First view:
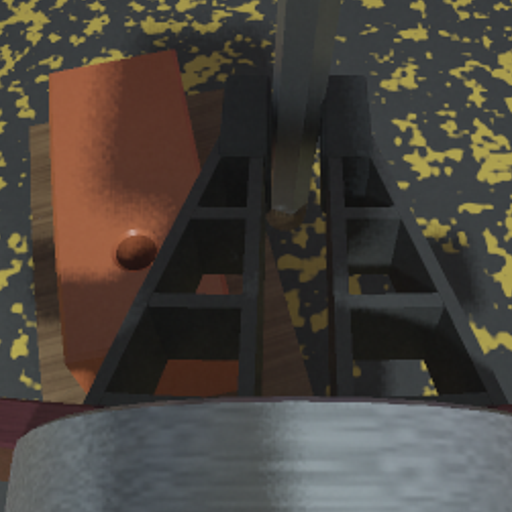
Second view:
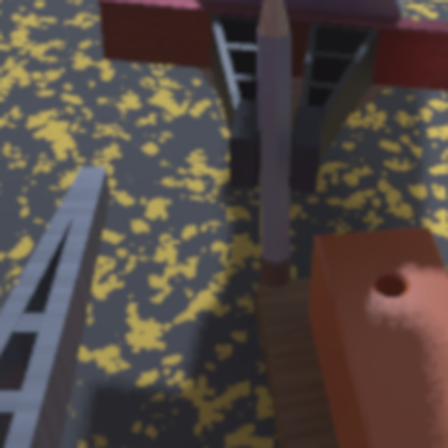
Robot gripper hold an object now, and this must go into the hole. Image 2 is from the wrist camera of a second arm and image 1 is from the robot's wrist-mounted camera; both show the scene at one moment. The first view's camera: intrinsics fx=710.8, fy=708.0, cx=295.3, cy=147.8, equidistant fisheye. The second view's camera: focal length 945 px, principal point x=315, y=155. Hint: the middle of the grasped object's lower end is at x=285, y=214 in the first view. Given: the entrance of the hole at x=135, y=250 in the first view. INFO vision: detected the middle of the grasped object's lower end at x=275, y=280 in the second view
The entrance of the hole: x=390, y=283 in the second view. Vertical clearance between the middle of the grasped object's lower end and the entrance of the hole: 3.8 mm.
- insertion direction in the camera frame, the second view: [-0.06, 0.78, 0.62]
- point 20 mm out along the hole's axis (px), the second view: x=399, y=228
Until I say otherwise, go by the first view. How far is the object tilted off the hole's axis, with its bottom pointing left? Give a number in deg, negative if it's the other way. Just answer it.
+1
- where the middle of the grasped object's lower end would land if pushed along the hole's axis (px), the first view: x=285, y=225
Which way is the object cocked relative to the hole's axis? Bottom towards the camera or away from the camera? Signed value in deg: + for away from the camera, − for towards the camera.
+10
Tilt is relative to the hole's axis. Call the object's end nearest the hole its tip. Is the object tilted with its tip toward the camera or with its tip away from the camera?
It's tilted 10° with its tip away from the camera.
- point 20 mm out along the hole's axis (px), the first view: x=115, y=192
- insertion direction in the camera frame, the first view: [0.00, 0.64, 0.77]
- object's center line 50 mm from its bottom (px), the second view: x=274, y=106
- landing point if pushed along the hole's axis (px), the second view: x=275, y=290
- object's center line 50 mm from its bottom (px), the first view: x=301, y=65
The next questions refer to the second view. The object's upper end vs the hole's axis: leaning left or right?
left
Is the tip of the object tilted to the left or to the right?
The tip is tilted to the right.
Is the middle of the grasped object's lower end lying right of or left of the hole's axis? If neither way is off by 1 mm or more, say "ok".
left
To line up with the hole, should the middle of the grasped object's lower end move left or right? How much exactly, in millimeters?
right, 30 mm
